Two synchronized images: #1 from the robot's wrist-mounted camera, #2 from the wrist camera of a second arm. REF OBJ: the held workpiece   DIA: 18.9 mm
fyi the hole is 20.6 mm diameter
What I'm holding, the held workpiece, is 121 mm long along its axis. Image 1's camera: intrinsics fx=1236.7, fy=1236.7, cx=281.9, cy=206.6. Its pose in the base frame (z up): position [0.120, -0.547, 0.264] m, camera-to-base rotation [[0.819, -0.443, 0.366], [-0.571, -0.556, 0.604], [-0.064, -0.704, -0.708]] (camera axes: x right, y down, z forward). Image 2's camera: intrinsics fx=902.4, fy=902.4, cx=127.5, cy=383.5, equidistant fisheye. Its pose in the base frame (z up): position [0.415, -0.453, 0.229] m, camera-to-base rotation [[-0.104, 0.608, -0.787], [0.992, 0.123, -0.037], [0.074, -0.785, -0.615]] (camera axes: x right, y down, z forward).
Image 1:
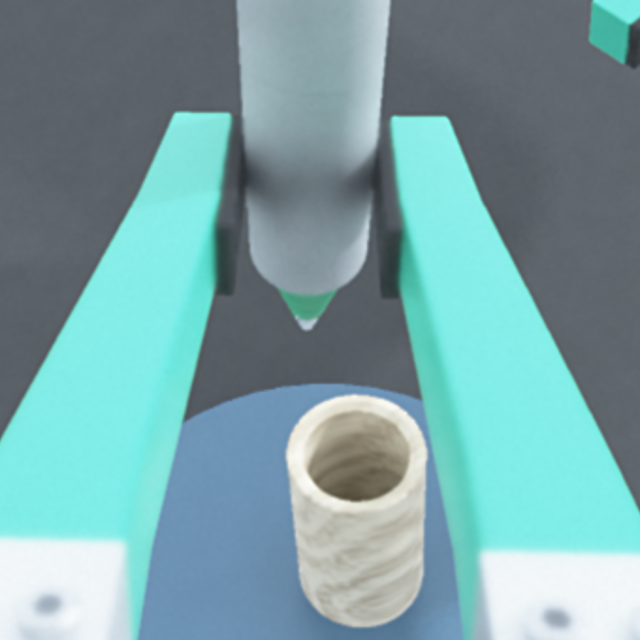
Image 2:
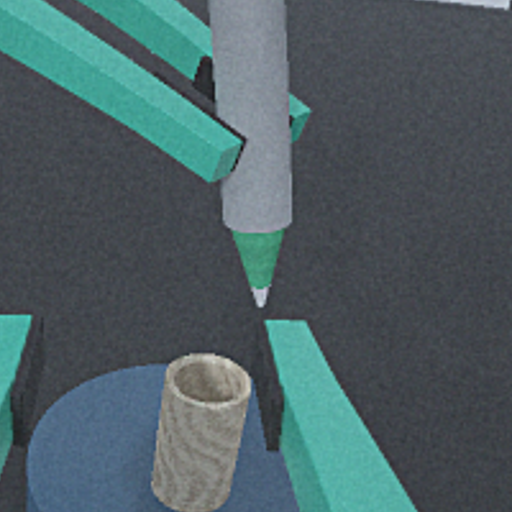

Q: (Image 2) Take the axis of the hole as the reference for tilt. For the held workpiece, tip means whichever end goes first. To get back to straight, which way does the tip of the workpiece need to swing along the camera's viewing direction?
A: Away from the camera

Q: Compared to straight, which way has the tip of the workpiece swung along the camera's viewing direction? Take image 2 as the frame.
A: Toward the camera

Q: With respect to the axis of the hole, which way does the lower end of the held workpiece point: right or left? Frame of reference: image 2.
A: Right

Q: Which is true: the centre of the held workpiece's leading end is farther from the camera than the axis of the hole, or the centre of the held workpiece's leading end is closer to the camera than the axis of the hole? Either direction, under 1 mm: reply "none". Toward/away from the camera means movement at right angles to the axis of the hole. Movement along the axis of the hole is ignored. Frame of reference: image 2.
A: Farther

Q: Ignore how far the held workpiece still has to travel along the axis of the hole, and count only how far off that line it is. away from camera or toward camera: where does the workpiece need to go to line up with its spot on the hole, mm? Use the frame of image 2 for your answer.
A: toward camera, 3 mm

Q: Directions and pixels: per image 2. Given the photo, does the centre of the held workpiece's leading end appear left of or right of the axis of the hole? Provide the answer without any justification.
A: Right
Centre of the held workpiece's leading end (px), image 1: (306, 325)
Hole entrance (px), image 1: (356, 451)
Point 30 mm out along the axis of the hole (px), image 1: (352, 353)
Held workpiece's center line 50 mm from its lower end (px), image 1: (310, 159)
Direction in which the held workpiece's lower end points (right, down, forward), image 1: [0.01, 0.56, 0.83]
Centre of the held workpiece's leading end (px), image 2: (260, 305)
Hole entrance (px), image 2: (208, 378)
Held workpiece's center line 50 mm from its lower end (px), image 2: (254, 139)
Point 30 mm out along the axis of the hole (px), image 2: (221, 295)
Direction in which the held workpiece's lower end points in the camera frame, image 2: [0.10, 0.83, 0.55]
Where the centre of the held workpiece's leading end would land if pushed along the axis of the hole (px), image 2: (246, 380)
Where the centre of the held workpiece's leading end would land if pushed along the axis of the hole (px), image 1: (313, 414)
